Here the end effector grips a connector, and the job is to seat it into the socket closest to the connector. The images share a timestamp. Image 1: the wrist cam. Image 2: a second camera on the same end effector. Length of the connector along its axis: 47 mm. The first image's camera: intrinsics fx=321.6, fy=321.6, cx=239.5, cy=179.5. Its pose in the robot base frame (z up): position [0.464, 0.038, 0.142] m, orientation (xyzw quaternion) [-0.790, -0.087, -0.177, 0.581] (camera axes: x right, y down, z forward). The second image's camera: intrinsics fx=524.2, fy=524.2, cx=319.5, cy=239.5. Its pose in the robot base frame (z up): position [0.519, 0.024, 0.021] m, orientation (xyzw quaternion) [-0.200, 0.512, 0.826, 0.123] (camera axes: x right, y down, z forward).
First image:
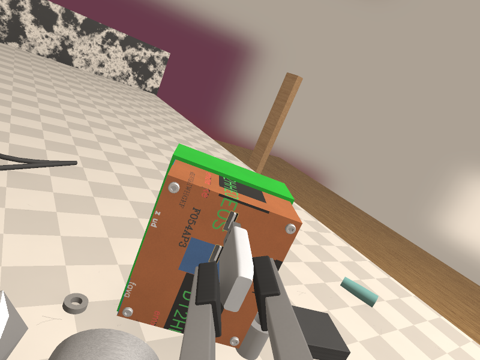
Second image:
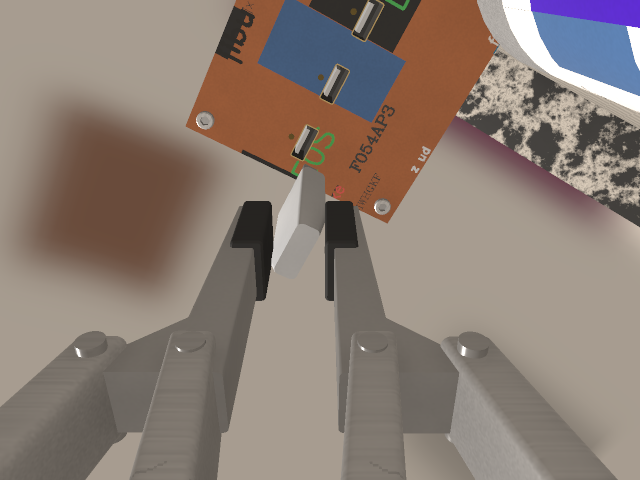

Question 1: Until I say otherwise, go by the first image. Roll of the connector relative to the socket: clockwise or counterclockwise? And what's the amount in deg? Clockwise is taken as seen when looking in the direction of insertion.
0°
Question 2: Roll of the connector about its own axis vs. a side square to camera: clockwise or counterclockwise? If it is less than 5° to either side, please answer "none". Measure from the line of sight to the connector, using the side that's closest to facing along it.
Clockwise
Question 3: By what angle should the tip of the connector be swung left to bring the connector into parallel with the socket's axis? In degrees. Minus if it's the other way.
0
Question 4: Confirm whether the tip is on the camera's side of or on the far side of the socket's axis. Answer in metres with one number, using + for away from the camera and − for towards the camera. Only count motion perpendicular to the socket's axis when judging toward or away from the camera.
-0.0058
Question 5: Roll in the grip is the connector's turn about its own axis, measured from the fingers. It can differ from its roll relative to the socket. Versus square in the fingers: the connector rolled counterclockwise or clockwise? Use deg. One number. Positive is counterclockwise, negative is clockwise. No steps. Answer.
-27
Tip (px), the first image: (231, 232)
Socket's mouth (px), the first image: (230, 221)
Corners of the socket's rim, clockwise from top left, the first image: (230, 211), (238, 213), (230, 231), (222, 229)
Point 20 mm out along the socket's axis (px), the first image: (232, 238)
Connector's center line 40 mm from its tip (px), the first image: (236, 281)
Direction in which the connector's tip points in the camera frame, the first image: [-0.07, -0.31, 0.95]
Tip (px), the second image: (302, 182)
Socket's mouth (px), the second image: (304, 143)
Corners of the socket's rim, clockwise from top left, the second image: (306, 124), (318, 130), (302, 160), (291, 154)
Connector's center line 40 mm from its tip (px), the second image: (297, 238)
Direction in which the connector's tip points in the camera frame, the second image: [0.00, -0.45, 0.89]
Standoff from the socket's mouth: 0.0246 m
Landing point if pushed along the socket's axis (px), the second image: (304, 158)
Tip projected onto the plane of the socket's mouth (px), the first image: (229, 212)
